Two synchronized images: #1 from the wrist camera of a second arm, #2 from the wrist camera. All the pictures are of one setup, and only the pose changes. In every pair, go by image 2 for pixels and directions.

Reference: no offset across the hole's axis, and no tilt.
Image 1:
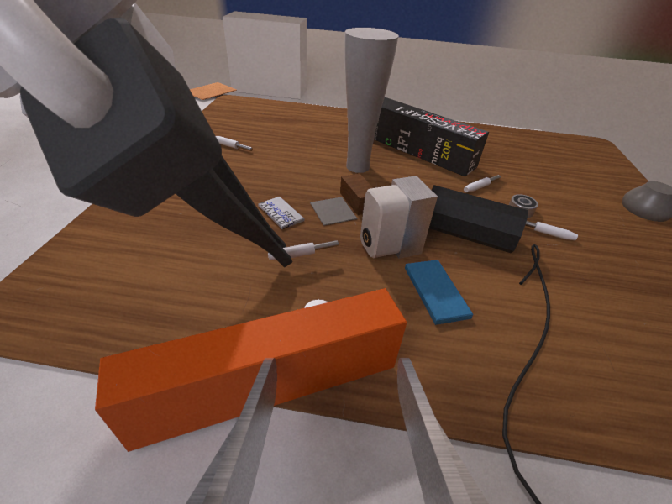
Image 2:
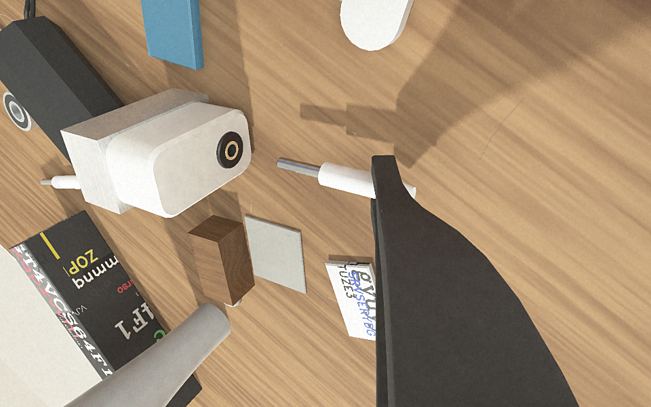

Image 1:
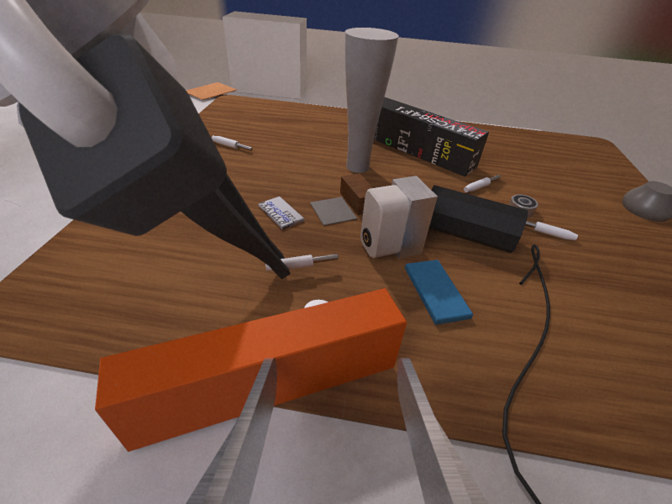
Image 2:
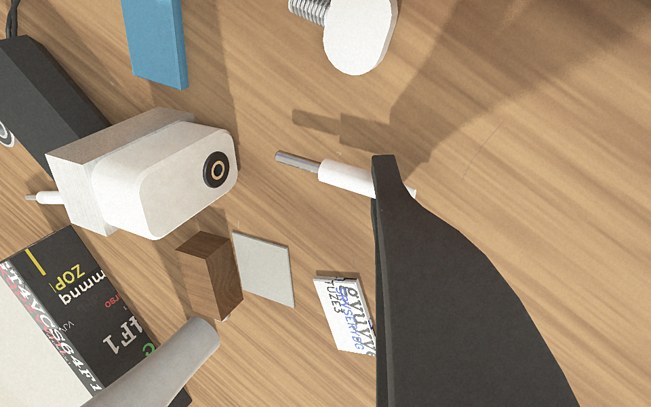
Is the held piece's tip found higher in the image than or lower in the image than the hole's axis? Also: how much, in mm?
Higher, 9.9 mm
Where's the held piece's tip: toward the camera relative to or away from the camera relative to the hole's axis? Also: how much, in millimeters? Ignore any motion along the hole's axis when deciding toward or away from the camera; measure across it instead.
Toward, 2.0 mm
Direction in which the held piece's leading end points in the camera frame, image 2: [-0.87, -0.30, 0.39]
